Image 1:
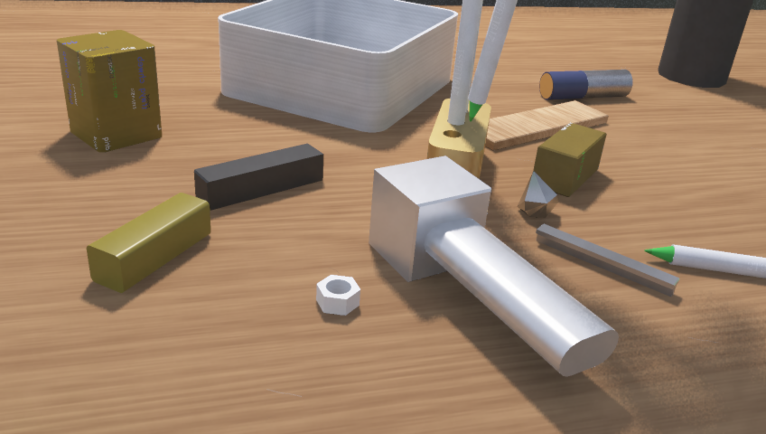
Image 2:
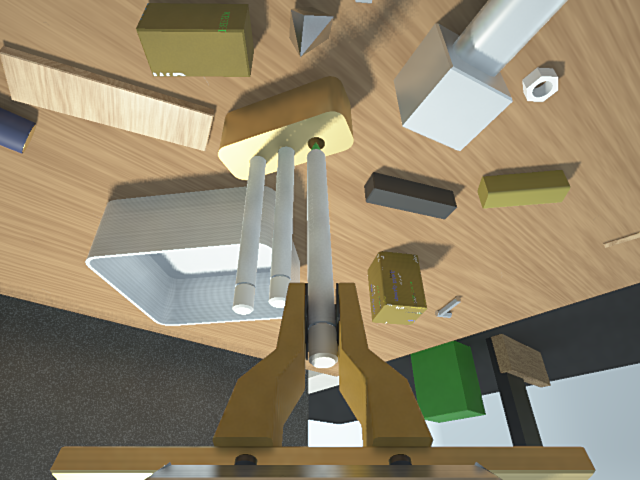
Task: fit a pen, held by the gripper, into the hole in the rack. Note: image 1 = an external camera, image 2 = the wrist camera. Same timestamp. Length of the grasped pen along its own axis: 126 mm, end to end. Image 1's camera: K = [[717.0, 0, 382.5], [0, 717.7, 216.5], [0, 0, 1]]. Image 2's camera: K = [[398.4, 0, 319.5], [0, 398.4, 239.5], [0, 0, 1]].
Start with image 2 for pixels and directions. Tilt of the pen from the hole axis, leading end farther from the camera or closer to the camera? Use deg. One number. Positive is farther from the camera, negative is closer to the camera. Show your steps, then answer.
Leading end at (315, 143)
50 mm back along its center line: (317, 205)
If it were straight, that would be at (316, 216)
The difference has a component of 10.6 px closer to the camera
At about 1.35 px/mm, that's 10.6 / 1.35 = 7.9 mm
Its back end leans asin(7.9 / 50) = 9° that way, so its leading end points farther from the camera
Answer: 9

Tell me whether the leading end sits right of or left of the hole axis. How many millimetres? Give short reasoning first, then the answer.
Leading end at (315, 143), hole at (316, 143)
Gap along the axis ≈ 9.9 mm
Pushed straight in, it lands at (315, 130)
Its miss has a component of 0.7 px left
Scale that way ≈ 1.78 px/mm
Offset = 0.7 / 1.78 = 0.4 mm
Answer: left, 0.4 mm

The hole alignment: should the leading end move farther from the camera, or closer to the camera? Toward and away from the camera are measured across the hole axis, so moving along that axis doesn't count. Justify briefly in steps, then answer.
Image 2: leading end at (315, 143), hole at (316, 143)
Image 1: leading end at (470, 121), hole at (452, 133)
Let g be the gap along the axis, d the offset away from image 2's camera, and s the offset to the right in image 2
s ≈ -0.4 mm
In image 2 it looks -0.3 mm out along the axis: 0.67 g + 0.74 d = -0.3
In image 1 it looks 8.7 mm across the axis (right is positive): -0.9 d - 0.43 s = 8.7
Solving: g = 10.0 mm, d = -9.5 mm
Answer: farther
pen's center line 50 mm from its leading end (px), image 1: (497, 32)
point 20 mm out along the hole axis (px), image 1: (456, 99)
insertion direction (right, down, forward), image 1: [-0.07, 0.87, 0.49]
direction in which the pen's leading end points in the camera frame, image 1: [-0.20, 0.80, 0.57]
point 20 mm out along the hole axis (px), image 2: (316, 169)
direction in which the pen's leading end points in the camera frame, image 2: [-0.03, -0.73, 0.69]
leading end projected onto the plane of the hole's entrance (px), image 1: (467, 138)

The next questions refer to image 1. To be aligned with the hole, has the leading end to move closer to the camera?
no

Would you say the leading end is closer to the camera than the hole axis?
yes
